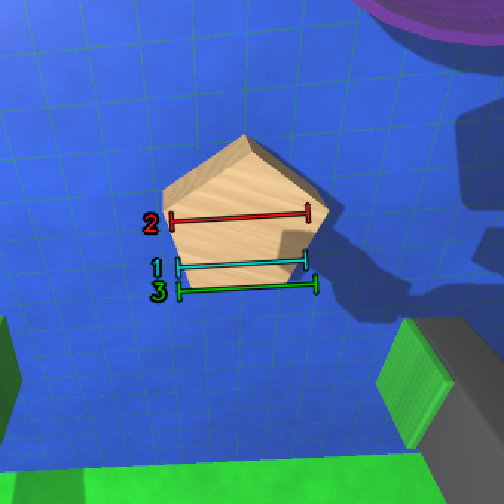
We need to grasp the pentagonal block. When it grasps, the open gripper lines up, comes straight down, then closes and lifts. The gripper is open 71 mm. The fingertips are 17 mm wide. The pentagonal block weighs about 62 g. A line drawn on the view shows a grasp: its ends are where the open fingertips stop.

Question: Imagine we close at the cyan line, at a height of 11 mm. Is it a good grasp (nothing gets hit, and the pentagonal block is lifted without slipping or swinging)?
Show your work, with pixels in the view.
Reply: Open fingertips: (178, 267) and (305, 260)
Way in: clear.
The fingers overlap it by 13 mm from their tips.
Width at the pads: 59 mm
Once gripped, the pads press on it about 20° from head-on.
Weight: about 62 g
Center of mass: (240, 222), 29 mm horizontally from the middle of where it's gripped
The pads can hold that.
Answer: Yes.
